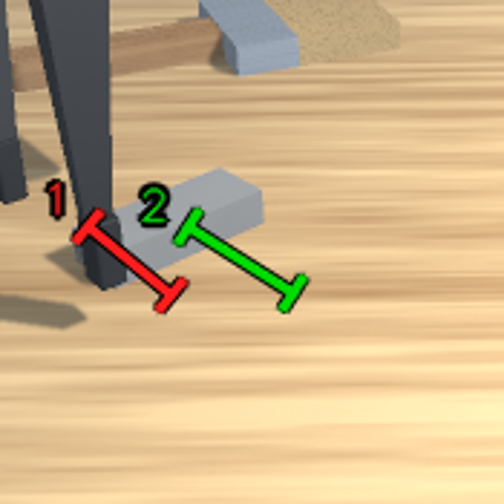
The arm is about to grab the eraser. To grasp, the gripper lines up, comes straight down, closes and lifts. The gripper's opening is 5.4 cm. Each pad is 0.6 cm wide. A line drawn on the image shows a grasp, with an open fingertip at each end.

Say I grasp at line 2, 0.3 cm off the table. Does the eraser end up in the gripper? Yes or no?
No
